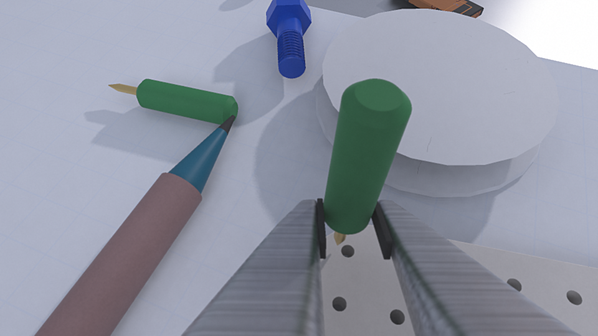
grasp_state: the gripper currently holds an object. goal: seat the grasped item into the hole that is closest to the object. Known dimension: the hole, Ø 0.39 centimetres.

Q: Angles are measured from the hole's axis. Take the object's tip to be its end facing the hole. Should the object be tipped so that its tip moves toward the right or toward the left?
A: Its tip should move toward the right.
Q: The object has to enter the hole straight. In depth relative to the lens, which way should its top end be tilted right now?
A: Toward the lens
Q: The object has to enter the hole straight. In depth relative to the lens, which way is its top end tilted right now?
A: Away from the lens
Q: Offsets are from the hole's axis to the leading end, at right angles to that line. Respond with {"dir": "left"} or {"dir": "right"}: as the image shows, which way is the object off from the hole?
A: {"dir": "left"}
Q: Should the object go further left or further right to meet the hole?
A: right
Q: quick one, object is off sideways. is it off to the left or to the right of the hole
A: to the left
